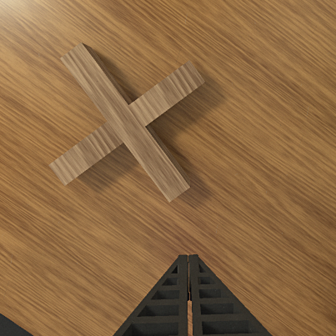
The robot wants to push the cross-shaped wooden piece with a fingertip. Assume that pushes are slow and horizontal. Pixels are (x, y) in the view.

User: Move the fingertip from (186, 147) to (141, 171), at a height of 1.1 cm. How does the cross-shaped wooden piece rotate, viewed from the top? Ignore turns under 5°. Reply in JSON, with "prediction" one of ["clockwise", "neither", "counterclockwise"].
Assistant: {"prediction": "clockwise"}
